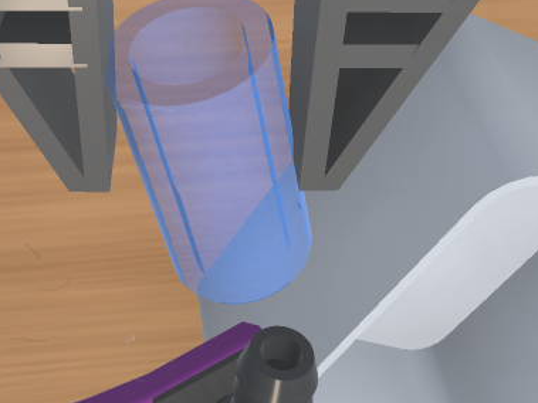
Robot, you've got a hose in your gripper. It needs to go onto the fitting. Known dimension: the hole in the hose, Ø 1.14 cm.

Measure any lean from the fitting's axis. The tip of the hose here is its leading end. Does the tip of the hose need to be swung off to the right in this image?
No.
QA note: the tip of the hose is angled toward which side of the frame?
Right
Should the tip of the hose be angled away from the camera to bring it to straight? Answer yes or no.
no
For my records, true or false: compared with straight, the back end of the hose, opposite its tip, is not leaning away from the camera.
True
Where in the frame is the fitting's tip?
(281, 352)
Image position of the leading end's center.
(241, 244)
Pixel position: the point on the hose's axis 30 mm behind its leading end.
(189, 54)
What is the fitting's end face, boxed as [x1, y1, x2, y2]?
[248, 326, 314, 380]
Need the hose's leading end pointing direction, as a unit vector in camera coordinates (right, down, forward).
[0.18, 0.74, 0.65]
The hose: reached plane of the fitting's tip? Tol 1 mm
no
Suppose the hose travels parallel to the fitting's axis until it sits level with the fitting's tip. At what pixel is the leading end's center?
(226, 344)
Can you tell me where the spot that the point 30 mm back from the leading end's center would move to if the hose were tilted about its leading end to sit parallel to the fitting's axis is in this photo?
(273, 29)
